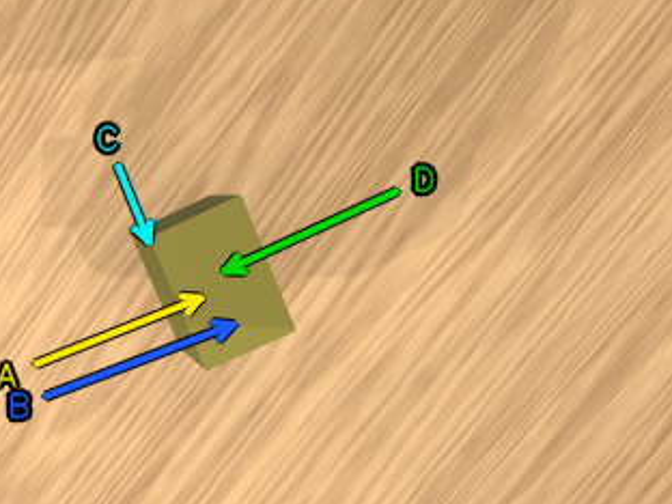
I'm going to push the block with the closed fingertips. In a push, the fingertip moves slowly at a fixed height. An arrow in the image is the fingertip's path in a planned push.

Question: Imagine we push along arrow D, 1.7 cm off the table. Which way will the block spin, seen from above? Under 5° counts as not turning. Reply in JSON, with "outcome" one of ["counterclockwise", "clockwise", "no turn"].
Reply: {"outcome": "no turn"}
